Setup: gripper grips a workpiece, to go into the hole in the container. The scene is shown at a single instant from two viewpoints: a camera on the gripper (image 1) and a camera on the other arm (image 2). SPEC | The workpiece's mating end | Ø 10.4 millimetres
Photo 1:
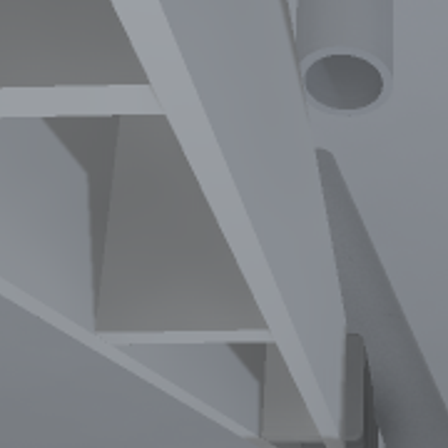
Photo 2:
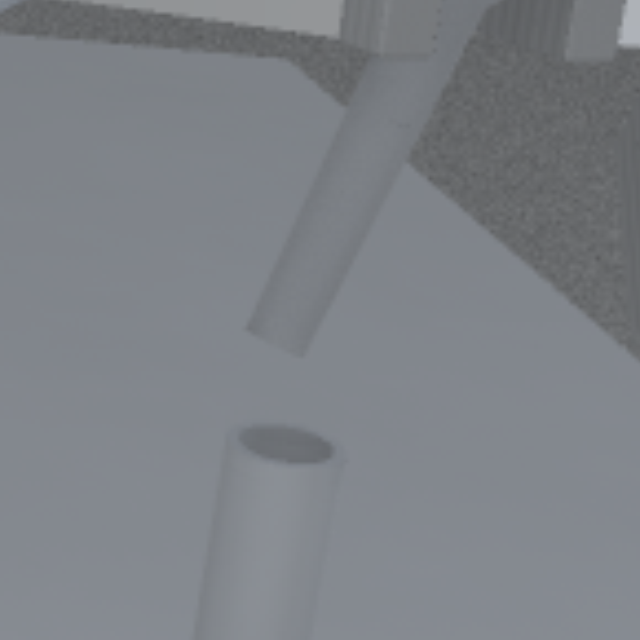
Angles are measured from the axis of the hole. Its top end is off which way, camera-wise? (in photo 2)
Away from the camera.
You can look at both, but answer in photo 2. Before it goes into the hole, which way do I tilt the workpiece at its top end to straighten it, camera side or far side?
Camera side
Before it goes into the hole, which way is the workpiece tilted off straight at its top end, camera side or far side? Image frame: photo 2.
Far side
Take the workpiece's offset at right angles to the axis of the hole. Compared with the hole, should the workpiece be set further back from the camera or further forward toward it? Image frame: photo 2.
Further back
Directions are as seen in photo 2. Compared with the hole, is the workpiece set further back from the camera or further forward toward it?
Further forward
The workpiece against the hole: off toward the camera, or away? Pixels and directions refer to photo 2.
toward the camera
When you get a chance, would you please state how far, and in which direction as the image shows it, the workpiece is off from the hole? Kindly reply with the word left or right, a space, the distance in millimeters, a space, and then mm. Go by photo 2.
left 3.7 mm
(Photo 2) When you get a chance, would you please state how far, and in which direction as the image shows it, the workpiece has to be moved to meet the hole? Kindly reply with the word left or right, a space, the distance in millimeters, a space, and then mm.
right 3.7 mm
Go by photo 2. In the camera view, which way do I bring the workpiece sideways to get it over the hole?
To the right
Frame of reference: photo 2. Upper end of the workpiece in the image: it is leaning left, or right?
right
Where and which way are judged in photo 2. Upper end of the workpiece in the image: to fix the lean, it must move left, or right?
left
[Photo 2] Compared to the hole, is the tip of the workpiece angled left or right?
Left.
